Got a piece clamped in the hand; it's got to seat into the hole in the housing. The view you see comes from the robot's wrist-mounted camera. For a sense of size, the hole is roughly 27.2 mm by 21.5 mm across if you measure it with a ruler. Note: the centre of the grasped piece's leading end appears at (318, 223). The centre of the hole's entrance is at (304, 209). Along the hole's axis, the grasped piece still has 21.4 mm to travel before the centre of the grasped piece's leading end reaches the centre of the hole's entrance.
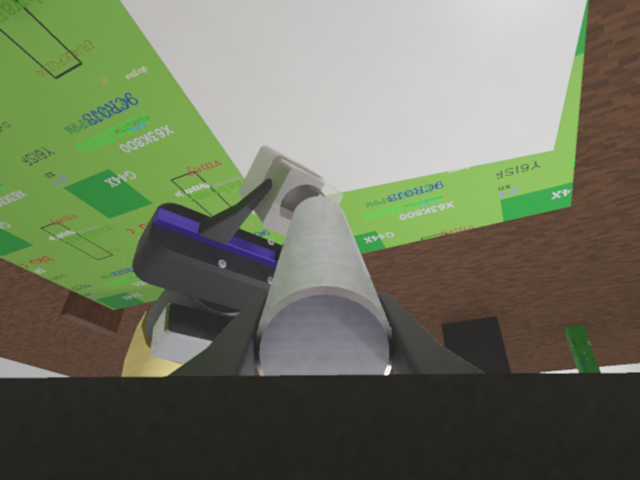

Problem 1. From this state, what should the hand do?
Tilt the piece's rear end 20 degrees right and 10 degrees down in the image, pivoting on its tip. Twist it 29 degrees clockwise, as seen from its rear end. Then guide it straight in.
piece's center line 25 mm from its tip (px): (319, 235)
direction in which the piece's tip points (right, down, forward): [-0.01, -0.25, 0.97]
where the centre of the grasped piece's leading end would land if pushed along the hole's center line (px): (304, 209)
